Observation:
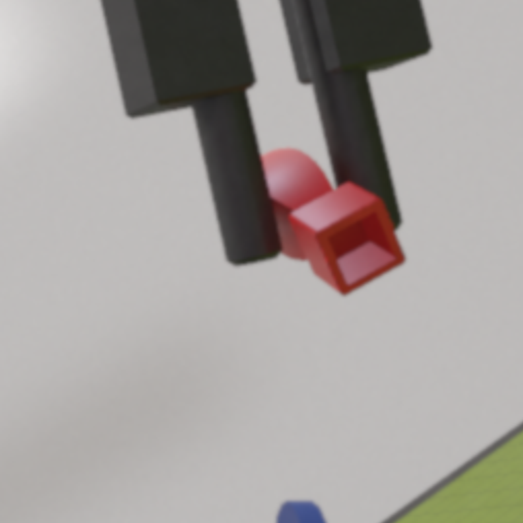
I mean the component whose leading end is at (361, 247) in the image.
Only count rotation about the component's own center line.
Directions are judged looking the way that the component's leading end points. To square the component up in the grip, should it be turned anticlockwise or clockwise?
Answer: Anticlockwise
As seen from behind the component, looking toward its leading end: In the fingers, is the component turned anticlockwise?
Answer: No
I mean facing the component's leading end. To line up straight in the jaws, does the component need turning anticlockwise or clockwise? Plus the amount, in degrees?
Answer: Clockwise, 18.5 degrees
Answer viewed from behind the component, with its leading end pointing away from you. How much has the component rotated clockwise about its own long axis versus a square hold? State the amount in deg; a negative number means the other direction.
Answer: 18.5
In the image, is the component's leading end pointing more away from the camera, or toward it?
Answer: Toward
